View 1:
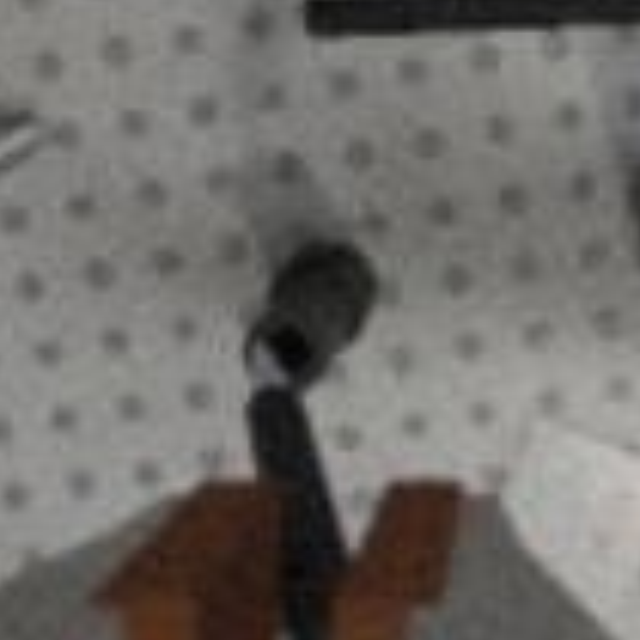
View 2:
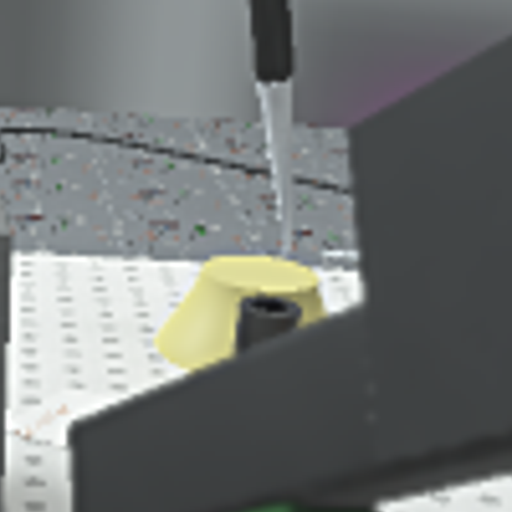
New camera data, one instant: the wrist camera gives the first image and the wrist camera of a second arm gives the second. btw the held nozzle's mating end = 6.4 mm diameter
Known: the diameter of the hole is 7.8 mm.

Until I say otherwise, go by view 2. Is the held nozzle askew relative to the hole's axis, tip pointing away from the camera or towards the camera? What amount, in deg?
Towards, 1.1°
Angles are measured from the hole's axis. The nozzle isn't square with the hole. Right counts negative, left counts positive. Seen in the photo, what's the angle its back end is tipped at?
12.7°
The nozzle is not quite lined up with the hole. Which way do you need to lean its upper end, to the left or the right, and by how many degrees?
To the right, 12.7°
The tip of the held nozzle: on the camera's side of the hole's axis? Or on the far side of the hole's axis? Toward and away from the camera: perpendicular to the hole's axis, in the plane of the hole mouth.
Camera's side
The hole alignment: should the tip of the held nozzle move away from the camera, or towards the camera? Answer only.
Away
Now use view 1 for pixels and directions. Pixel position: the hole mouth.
(286, 352)
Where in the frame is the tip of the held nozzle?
(259, 345)
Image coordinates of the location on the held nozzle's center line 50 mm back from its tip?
(286, 455)
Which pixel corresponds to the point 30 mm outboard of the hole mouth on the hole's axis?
(251, 405)
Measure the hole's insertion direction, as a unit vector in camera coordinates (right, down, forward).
[0.00, -0.22, 0.97]
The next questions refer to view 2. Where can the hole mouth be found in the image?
(270, 305)
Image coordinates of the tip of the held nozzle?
(288, 252)
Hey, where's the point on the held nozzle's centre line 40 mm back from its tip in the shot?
(272, 34)
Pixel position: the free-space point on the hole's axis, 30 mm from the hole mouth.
(292, 155)
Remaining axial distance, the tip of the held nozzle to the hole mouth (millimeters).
12.4 mm
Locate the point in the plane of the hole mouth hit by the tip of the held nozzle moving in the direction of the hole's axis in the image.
(279, 312)
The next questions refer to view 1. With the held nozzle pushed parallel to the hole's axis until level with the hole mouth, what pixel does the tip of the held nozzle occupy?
(273, 326)
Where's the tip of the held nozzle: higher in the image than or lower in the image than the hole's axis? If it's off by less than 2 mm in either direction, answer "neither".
Higher
